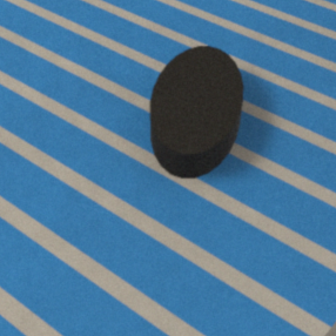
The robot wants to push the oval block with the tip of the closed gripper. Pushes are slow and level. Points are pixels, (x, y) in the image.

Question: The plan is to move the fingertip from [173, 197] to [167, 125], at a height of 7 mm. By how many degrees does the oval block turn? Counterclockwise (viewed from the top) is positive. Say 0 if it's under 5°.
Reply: -23
